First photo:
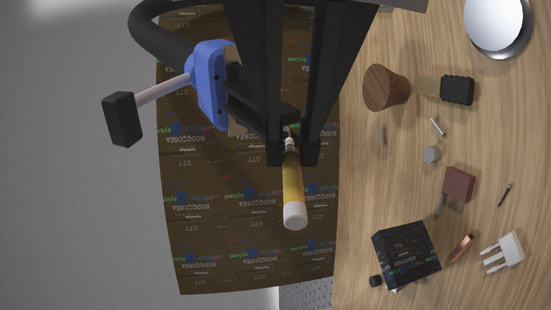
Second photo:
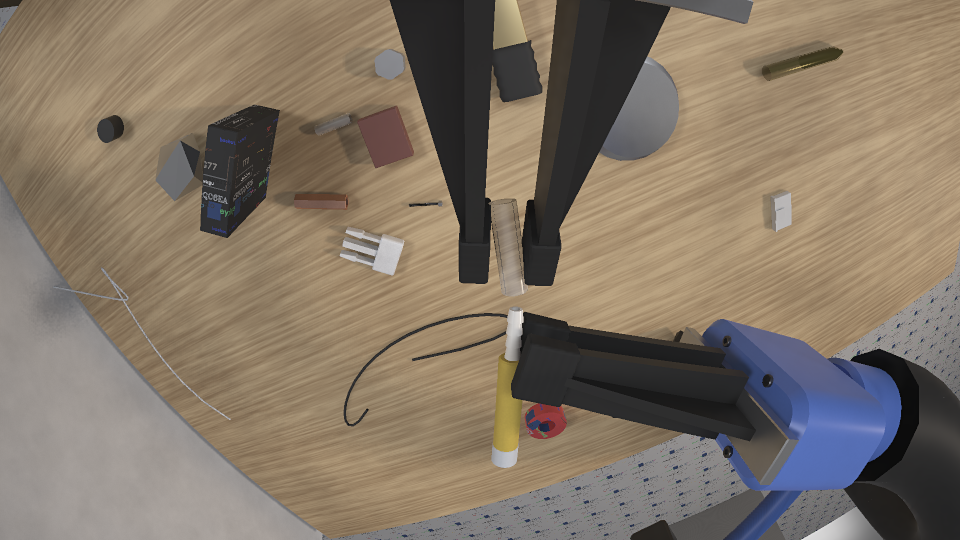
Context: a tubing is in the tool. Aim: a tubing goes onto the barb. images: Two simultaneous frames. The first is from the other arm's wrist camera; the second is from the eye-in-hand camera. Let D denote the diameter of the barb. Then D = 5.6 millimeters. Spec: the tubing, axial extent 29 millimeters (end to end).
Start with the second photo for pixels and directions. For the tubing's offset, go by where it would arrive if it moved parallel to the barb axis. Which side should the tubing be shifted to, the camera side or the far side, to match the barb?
The far side, 3 mm.

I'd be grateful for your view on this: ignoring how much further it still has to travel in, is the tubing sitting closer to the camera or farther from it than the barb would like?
closer

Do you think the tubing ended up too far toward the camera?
Yes

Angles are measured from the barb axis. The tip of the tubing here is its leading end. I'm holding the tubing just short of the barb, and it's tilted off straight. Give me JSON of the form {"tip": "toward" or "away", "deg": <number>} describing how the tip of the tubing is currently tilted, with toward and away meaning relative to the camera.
{"tip": "away", "deg": 3}

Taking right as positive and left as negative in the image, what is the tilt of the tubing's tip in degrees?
10°

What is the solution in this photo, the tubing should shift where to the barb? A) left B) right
B

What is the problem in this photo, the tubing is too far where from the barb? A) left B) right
A

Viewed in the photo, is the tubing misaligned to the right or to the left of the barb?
Left
